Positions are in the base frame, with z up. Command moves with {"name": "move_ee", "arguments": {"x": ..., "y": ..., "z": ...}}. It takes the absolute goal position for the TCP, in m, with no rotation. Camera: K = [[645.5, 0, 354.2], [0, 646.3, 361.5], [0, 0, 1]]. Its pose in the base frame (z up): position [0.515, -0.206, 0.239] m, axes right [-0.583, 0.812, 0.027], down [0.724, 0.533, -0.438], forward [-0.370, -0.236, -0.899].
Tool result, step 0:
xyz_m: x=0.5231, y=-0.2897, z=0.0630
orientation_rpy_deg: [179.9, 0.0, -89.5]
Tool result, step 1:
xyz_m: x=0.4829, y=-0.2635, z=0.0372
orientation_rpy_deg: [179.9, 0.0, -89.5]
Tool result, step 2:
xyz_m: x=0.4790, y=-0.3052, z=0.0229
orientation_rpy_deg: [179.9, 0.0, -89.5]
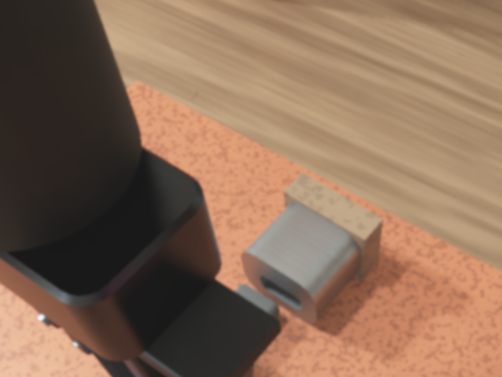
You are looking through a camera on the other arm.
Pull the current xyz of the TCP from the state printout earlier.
x=0.4790, y=-0.3052, z=0.0229

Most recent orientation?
[179.9, 0.0, -89.5]

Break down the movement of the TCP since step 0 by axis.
x=-0.0441, y=-0.0155, z=-0.0401

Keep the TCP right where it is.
{"name": "move_ee", "arguments": {"x": 0.4790, "y": -0.3052, "z": 0.0229}}
